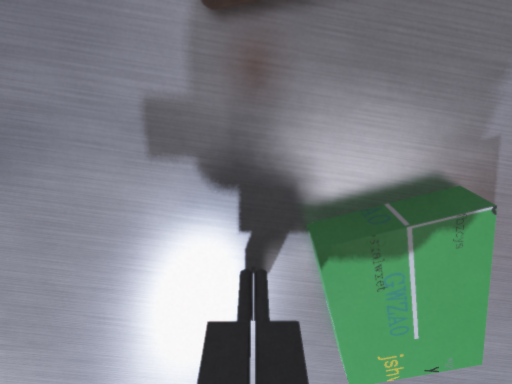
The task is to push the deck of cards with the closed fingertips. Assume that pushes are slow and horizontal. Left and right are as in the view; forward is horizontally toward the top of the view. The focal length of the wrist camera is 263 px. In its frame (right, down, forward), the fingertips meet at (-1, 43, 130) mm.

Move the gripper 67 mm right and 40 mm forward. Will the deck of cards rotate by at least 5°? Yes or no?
Yes

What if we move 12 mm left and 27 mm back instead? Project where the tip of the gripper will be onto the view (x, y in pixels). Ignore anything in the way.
(231, 317)
